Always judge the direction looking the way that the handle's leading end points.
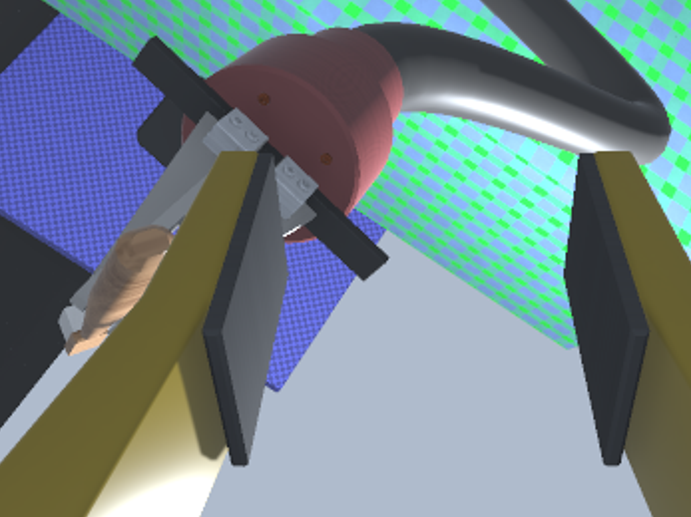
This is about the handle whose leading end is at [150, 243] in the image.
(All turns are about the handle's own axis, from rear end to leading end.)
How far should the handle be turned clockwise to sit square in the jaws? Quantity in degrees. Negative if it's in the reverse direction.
27
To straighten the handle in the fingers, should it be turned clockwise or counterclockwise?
Clockwise
